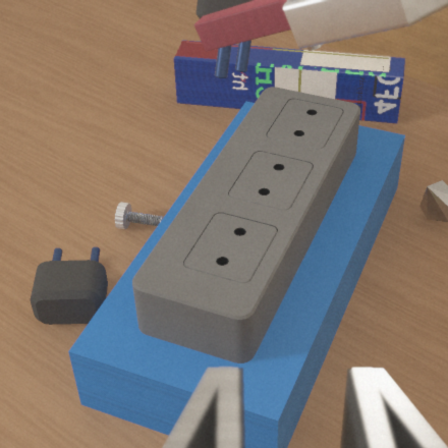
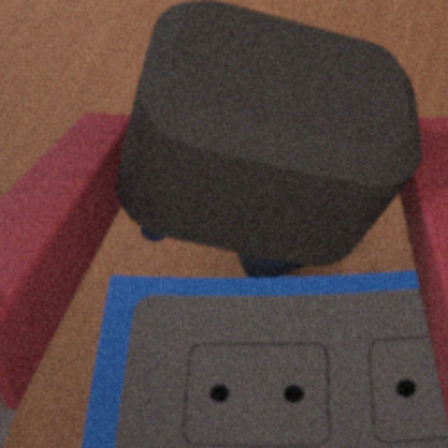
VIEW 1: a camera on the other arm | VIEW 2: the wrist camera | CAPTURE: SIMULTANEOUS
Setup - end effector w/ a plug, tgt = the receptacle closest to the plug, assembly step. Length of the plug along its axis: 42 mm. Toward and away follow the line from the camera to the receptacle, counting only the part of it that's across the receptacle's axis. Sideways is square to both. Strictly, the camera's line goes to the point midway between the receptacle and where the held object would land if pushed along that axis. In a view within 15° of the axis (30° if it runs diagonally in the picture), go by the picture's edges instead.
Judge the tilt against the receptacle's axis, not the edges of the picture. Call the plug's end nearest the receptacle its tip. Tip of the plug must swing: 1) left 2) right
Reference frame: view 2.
2

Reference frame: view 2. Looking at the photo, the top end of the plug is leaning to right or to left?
right

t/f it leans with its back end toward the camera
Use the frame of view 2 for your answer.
true

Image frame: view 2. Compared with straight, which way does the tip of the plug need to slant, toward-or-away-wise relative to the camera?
Toward the camera

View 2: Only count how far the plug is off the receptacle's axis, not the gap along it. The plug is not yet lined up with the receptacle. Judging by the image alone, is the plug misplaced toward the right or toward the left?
Toward the right

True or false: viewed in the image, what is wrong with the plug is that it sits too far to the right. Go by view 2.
True

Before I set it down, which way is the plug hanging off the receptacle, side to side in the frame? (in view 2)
Right
